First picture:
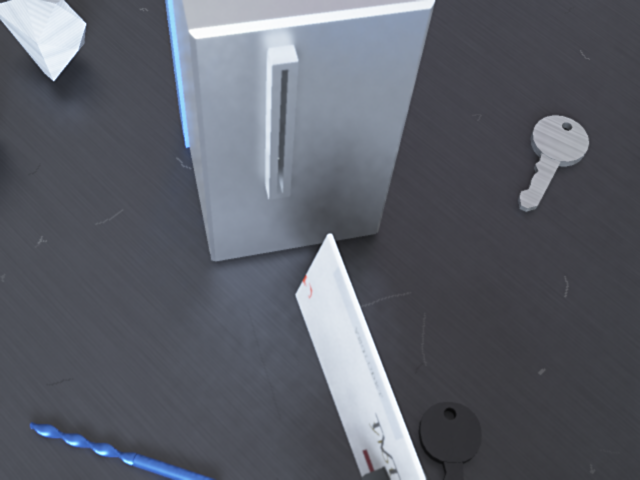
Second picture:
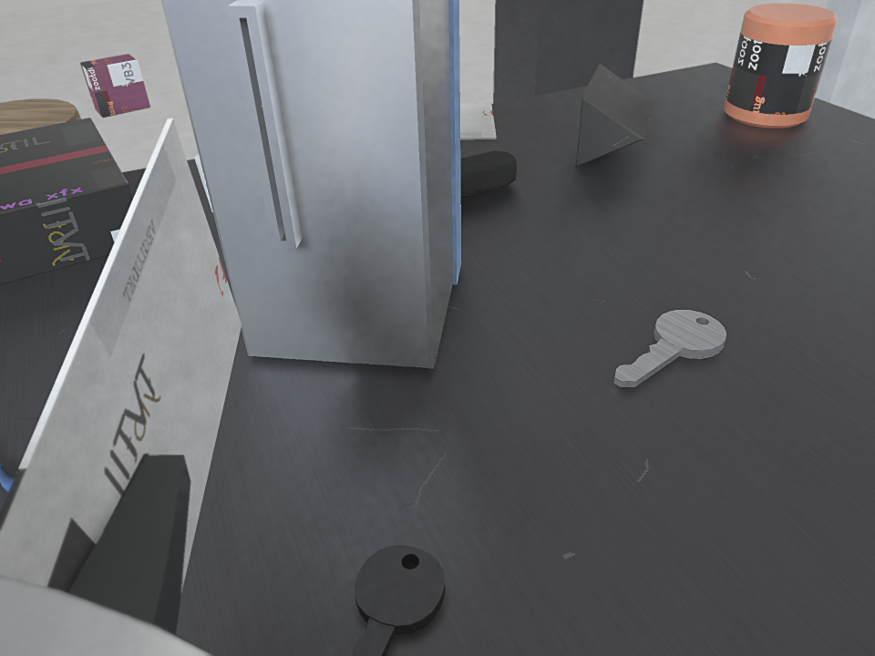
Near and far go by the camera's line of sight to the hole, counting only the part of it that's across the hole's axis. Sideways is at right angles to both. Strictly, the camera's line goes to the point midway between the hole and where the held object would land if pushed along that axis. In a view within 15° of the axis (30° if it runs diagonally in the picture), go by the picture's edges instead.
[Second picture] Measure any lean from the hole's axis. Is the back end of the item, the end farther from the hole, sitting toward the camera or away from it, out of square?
Away from it
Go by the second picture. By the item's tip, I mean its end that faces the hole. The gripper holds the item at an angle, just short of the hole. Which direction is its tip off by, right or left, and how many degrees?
Left, 15 degrees
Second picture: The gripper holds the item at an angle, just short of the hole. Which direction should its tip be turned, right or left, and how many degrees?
Right, 15 degrees
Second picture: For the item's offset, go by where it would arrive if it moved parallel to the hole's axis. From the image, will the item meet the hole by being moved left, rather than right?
Yes
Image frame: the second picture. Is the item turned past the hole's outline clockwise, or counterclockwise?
clockwise
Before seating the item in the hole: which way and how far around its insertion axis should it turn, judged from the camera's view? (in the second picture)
counterclockwise 2°
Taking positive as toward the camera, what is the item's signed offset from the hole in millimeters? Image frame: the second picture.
-4.0 mm
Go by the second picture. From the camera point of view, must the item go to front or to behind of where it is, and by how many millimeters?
To front, 4.0 mm
